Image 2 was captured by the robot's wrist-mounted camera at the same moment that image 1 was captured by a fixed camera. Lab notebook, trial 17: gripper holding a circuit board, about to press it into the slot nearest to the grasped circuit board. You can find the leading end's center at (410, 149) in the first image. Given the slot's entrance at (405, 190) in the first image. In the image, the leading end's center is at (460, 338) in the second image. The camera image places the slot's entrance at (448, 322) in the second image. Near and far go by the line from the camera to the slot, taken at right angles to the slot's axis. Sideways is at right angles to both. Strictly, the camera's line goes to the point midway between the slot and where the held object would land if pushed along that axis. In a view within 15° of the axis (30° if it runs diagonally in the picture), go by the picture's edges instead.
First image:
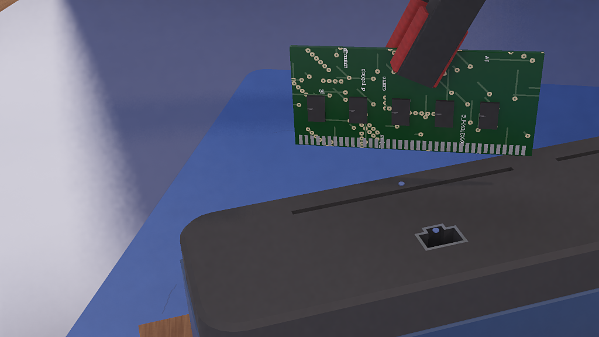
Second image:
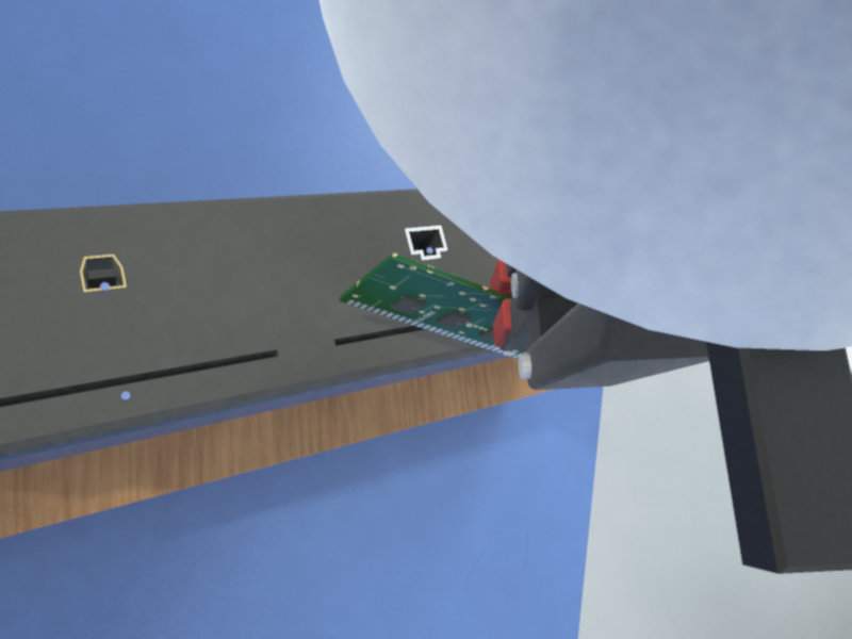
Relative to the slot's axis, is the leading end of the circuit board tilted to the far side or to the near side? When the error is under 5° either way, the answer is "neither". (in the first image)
neither
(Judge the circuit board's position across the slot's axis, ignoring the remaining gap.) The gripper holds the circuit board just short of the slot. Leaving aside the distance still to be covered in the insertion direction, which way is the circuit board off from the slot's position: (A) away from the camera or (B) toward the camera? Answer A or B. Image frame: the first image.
A
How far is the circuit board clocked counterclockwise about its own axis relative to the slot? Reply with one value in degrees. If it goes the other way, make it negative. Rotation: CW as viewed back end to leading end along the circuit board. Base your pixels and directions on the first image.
-26.2
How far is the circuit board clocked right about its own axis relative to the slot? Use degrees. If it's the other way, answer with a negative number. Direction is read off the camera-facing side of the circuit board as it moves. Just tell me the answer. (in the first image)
-26.2
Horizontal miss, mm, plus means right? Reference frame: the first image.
1 mm
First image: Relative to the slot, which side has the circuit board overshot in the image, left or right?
Right
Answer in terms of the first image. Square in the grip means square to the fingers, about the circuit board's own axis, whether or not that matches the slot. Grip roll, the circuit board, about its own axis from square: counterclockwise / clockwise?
clockwise
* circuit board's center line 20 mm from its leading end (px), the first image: (411, 96)
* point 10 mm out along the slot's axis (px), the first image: (406, 164)
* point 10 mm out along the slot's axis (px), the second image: (464, 314)
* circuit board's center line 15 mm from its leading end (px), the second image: (487, 326)
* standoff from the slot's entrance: 11 mm
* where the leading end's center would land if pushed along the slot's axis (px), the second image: (442, 345)
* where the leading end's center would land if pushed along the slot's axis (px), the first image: (409, 177)
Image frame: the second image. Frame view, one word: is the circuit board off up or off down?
down
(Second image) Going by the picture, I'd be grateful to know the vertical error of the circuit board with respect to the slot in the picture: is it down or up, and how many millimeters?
Down, 6 mm
